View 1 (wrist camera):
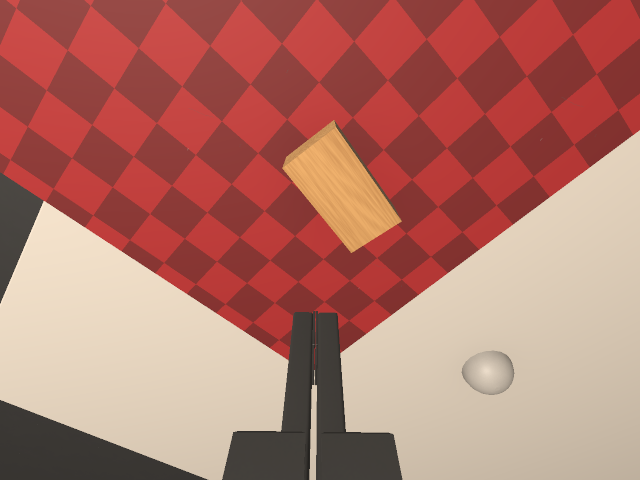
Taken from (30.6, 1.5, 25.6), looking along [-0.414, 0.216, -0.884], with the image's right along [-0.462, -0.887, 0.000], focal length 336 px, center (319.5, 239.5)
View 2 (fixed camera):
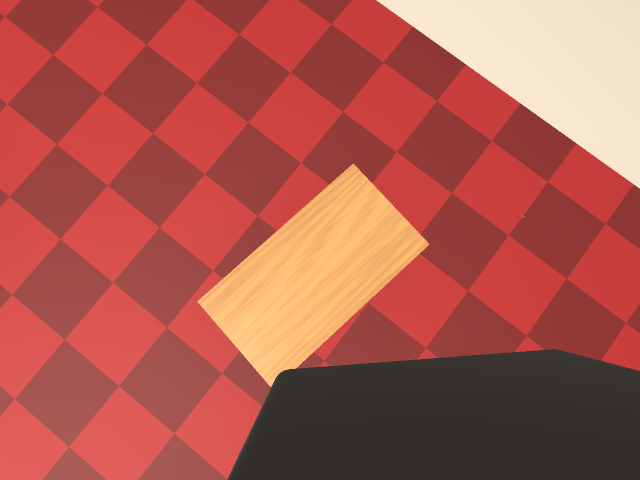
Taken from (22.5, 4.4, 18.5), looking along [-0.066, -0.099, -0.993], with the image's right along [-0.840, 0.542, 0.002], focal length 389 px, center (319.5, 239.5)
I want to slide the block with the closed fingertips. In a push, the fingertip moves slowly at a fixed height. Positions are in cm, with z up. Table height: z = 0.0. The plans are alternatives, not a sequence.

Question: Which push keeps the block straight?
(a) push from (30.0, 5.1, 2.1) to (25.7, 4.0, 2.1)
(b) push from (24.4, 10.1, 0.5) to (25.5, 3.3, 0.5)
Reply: (a)
